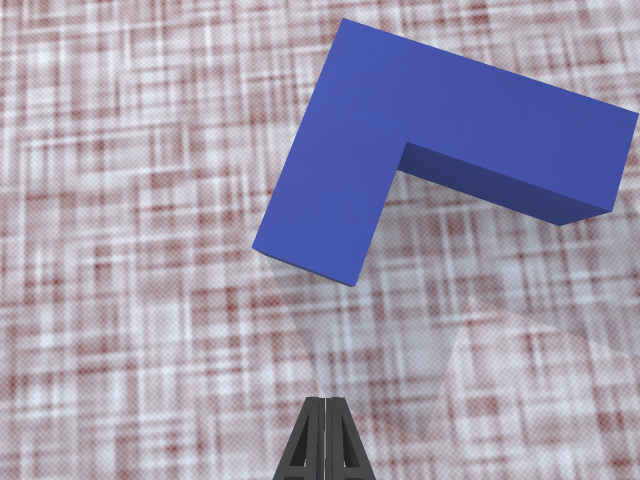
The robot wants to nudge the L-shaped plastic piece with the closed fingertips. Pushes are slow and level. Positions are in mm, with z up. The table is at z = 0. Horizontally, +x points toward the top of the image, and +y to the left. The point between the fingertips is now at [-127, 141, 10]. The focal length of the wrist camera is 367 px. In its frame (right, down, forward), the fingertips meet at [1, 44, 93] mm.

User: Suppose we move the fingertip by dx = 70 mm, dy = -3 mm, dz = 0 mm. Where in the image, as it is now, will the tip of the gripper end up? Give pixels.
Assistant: [335, 146]

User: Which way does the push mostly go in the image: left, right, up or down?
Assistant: up

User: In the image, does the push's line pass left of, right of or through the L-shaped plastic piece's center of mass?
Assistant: Left of it

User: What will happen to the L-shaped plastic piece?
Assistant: It slides, and turns clockwise by about 30° (seen from above).

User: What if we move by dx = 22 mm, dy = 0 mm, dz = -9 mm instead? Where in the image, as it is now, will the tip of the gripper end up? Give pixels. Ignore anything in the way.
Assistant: [325, 320]

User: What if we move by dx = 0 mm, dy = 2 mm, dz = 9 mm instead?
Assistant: [314, 424]
